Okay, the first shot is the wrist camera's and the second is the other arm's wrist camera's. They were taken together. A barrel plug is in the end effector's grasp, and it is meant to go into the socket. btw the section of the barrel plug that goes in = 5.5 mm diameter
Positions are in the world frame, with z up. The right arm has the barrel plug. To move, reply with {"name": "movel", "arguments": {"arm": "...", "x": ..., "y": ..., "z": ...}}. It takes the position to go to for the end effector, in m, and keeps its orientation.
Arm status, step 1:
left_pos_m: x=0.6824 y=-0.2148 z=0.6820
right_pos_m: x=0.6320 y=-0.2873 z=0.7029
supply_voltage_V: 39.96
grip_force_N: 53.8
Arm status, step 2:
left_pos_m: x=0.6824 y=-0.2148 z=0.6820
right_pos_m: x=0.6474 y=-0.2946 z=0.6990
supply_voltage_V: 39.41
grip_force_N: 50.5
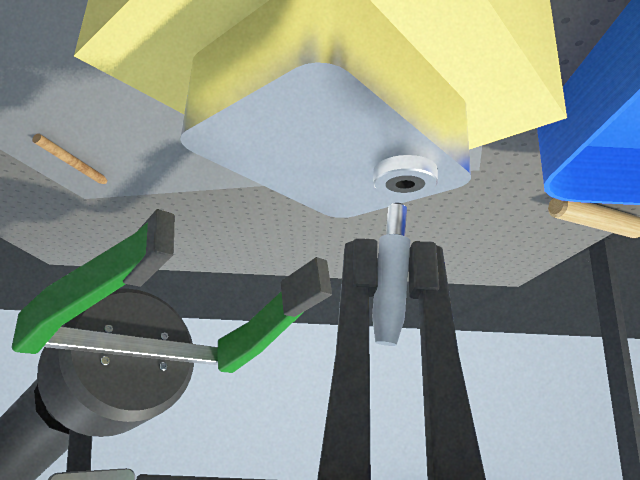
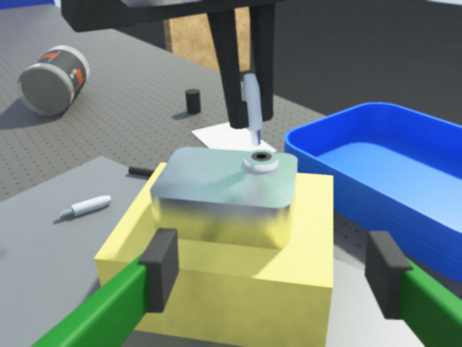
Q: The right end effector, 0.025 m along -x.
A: {"name": "movel", "arguments": {"arm": "right", "x": 0.6224, "y": -0.2946, "z": 0.6990}}
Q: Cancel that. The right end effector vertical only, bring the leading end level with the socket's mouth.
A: {"name": "movel", "arguments": {"arm": "right", "x": 0.6474, "y": -0.2946, "z": 0.6913}}
